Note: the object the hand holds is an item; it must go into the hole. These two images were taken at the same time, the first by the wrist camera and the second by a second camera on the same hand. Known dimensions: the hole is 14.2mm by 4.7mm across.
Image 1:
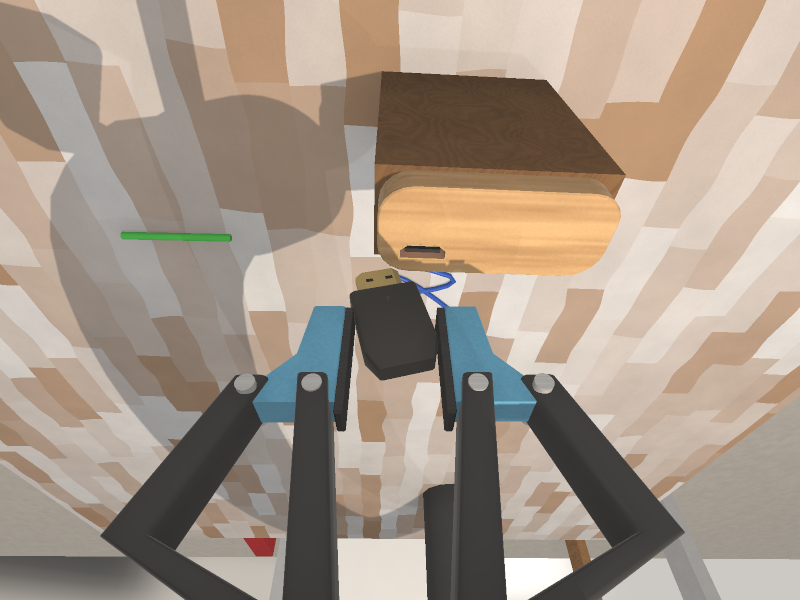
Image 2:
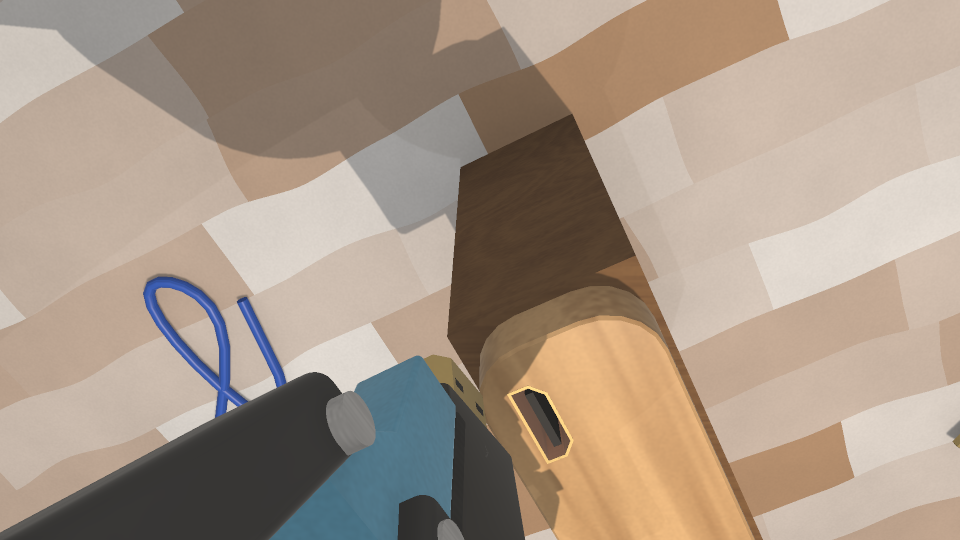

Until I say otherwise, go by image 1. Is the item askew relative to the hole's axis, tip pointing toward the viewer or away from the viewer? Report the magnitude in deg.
Toward, 1 degree
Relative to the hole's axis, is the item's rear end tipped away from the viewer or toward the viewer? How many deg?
Away, 1 degree
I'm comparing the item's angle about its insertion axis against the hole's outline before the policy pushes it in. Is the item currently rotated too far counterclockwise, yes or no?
Yes.
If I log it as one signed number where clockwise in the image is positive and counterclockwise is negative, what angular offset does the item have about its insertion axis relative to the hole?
-2°
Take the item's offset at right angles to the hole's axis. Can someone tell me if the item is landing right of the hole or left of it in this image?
It's landing left of it.
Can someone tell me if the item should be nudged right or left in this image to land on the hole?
It should be nudged right.
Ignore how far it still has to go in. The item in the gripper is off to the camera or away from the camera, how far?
Away from the camera, 8 mm.
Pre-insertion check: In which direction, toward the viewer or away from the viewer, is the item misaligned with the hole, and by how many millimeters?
Away from the viewer, 8 mm
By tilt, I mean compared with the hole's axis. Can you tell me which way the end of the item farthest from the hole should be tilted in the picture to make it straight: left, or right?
Left
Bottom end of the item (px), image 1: (376, 275)
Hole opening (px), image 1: (422, 252)
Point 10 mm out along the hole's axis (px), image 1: (424, 272)
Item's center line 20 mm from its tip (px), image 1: (391, 319)
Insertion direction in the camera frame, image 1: [-0.01, -0.70, 0.72]
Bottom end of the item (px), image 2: (453, 382)
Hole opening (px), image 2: (544, 423)
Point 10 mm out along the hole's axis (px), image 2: (549, 465)
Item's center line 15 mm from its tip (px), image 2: (462, 464)
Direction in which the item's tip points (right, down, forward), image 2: [-0.10, -0.62, 0.78]
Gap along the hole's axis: 2 mm
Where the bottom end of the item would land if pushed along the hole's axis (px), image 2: (454, 375)
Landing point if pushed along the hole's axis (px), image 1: (376, 271)
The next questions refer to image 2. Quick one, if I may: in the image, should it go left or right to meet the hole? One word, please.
right
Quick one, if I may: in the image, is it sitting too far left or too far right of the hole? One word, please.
left
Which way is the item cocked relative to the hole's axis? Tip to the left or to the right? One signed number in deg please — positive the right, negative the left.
-5
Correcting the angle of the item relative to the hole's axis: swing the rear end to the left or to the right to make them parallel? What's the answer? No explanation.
Left
